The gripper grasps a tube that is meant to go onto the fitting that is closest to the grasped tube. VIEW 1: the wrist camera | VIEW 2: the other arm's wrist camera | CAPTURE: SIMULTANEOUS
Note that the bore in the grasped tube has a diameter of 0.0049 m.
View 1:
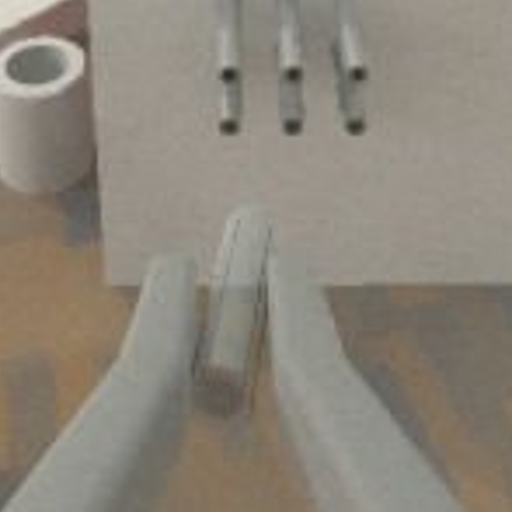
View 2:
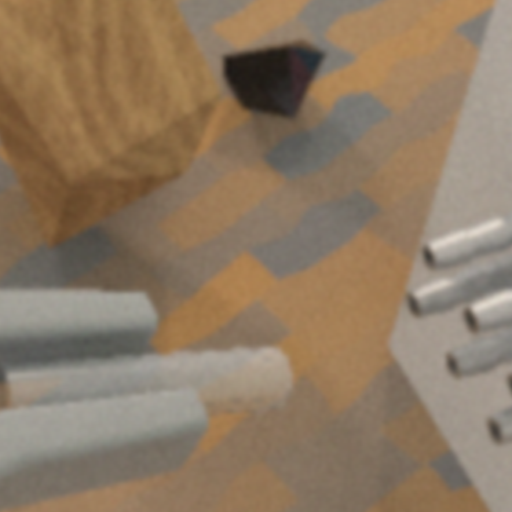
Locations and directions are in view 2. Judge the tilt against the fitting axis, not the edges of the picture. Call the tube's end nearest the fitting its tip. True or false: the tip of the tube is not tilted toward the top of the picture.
True
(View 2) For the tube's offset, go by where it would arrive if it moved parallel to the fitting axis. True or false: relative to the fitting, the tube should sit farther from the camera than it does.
True
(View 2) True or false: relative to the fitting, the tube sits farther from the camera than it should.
False
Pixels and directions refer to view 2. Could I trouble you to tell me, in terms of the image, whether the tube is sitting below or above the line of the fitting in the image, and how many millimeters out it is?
Below, 3 mm
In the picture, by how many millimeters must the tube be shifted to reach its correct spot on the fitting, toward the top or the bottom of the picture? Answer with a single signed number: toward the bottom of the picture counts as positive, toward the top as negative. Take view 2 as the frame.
-3 mm
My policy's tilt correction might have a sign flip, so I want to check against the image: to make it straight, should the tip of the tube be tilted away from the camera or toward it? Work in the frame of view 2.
The tip should be tilted toward the camera.
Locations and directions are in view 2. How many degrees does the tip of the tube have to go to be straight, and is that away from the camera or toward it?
10°, toward the camera
